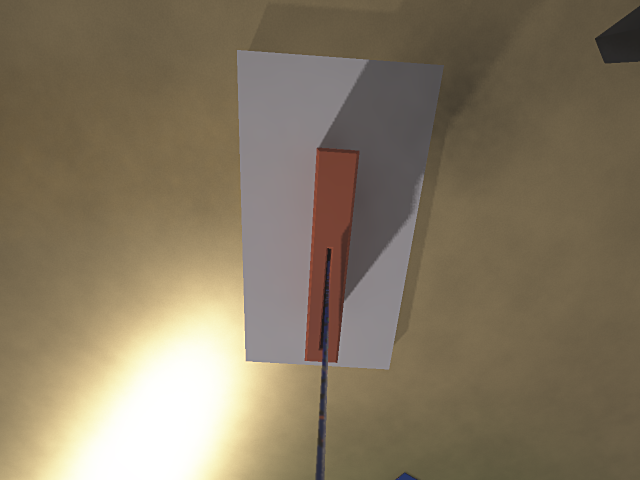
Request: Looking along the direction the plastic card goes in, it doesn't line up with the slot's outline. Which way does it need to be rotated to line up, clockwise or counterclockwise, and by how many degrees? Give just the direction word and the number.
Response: clockwise 3
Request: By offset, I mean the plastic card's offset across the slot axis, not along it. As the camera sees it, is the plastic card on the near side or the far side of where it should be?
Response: the far side
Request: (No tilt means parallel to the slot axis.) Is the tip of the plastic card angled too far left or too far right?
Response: Too far right
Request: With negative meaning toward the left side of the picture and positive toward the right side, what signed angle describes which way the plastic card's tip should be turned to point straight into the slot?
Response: -2°
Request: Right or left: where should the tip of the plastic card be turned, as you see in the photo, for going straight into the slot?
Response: left
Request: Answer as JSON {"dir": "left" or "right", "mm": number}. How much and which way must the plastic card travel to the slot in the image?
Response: {"dir": "left", "mm": 1.0}
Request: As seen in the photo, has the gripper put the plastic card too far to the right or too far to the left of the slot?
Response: It has put it too far to the right.
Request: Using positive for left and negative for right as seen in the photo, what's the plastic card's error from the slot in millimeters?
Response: -1.0 mm
